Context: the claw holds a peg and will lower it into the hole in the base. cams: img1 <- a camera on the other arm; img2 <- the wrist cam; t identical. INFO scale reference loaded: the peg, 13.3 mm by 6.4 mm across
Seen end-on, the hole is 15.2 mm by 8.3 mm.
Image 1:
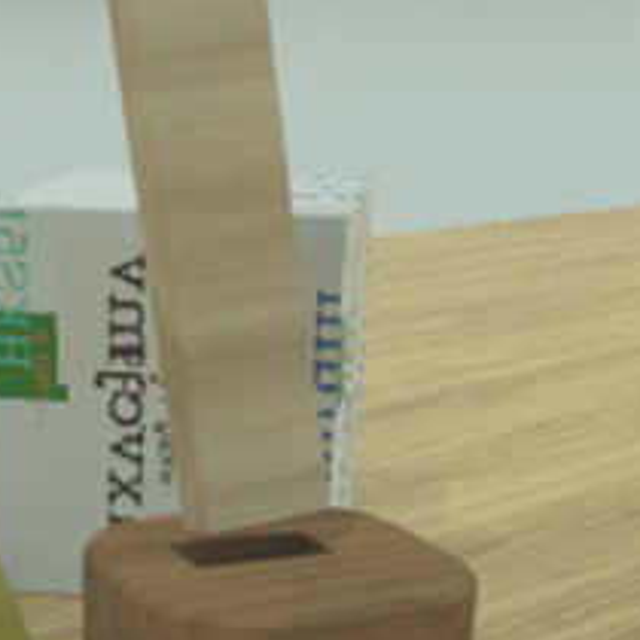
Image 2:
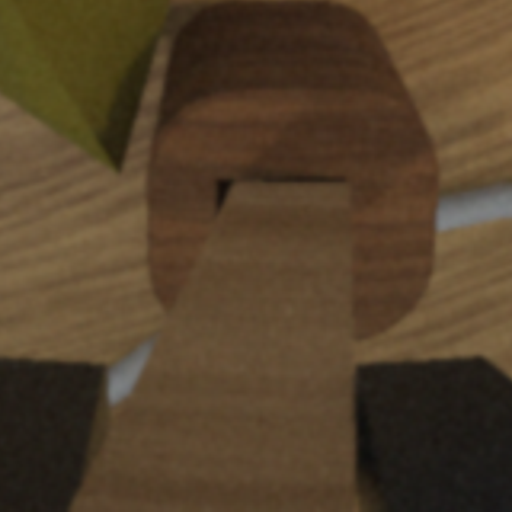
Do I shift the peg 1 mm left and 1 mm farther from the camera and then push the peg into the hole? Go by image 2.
No. Swing the peg's tail end 5 degrees right and 12 degrees farther from the camera, pivoting on its leading end. Then make that move, and slide it straight in.
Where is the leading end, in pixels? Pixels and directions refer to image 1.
[256, 518]
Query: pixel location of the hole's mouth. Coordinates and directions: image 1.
[251, 549]
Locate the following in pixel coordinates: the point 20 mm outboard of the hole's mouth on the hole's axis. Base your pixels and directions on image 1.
[259, 348]
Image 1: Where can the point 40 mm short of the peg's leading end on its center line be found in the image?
[200, 102]
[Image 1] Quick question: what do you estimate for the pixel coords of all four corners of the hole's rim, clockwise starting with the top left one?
[165, 545], [300, 530], [337, 553], [198, 569]
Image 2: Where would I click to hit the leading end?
[291, 208]
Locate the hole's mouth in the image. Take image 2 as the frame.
[280, 209]
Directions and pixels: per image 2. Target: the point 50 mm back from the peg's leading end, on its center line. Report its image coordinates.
[258, 366]
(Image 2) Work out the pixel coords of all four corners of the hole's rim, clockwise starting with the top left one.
[215, 178], [345, 177], [343, 238], [216, 240]
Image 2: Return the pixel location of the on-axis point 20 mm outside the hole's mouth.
[288, 289]
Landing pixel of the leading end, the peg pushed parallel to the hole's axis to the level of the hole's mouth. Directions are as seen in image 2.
[290, 199]
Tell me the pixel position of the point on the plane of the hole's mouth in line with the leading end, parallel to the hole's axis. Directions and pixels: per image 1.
[255, 544]
